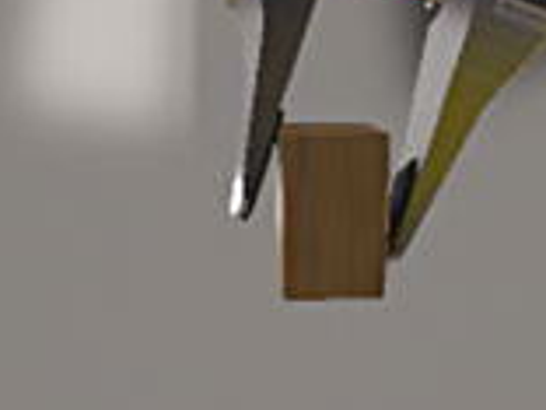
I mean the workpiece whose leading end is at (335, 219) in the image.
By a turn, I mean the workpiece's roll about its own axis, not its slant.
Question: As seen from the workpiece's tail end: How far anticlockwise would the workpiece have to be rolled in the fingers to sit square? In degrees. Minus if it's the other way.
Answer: 20

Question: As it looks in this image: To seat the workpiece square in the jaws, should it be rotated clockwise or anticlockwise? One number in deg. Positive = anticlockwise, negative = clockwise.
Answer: -20

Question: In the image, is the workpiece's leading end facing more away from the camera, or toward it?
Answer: Toward

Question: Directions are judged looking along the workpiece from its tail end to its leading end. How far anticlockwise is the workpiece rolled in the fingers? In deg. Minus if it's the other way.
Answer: -20
